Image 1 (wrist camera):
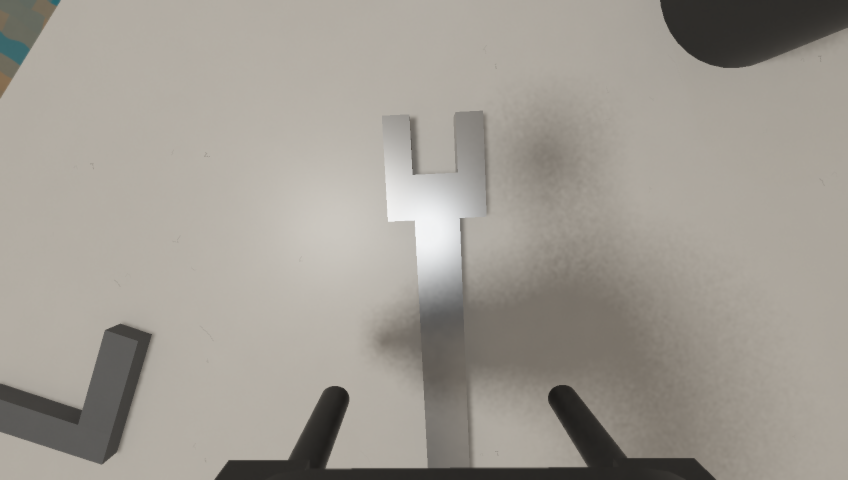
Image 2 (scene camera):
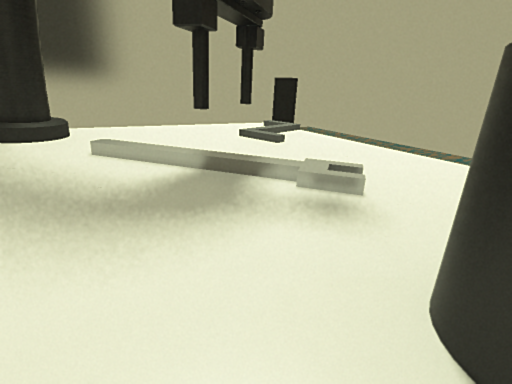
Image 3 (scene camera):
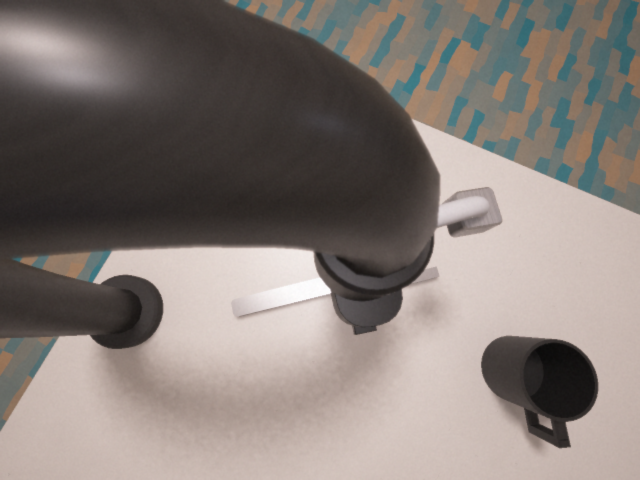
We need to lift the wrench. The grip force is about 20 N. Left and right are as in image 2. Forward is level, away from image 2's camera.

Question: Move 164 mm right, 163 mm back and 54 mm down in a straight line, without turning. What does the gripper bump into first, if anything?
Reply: The mug
